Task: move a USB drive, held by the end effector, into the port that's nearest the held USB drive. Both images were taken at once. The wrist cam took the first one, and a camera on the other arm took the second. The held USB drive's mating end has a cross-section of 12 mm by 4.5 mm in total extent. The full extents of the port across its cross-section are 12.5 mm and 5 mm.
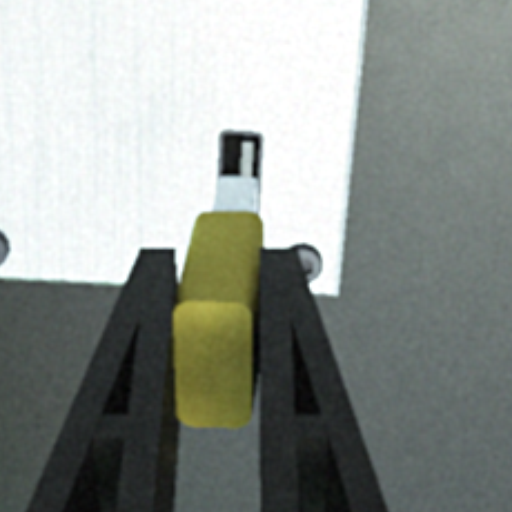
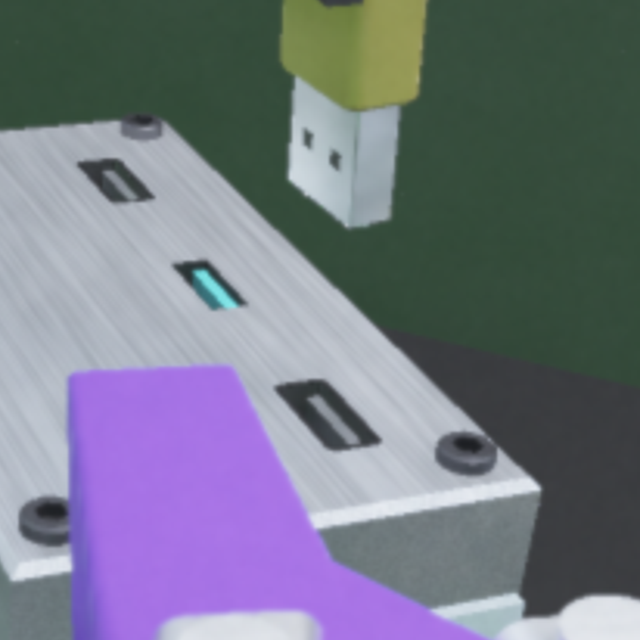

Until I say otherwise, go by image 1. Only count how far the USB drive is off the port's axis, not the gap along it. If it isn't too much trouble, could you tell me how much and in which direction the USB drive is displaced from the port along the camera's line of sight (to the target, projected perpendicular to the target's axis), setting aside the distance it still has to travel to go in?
3.2 mm toward the camera
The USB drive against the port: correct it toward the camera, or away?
away
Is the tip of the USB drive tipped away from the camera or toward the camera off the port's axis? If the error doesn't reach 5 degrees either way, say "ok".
ok
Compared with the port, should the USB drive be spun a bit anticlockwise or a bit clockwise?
clockwise
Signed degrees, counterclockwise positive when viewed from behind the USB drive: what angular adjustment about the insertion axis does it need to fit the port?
-3
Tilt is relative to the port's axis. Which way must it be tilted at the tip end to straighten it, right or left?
left
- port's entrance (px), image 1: (239, 178)
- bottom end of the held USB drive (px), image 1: (237, 224)
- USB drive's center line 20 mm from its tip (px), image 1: (224, 303)
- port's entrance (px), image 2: (326, 414)
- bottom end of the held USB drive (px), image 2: (338, 200)
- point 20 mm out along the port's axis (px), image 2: (351, 234)
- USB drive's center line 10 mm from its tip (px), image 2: (345, 102)
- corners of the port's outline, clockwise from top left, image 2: (278, 387), (321, 381), (377, 441), (332, 448)
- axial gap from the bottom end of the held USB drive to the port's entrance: 22.2 mm
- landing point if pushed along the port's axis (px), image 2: (312, 399)
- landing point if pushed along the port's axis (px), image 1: (239, 156)
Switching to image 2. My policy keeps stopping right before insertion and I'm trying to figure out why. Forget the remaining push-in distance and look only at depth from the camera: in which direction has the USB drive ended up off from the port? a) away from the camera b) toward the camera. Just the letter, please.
a
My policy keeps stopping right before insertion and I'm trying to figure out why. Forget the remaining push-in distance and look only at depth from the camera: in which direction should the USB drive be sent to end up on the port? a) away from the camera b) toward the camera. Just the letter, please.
b
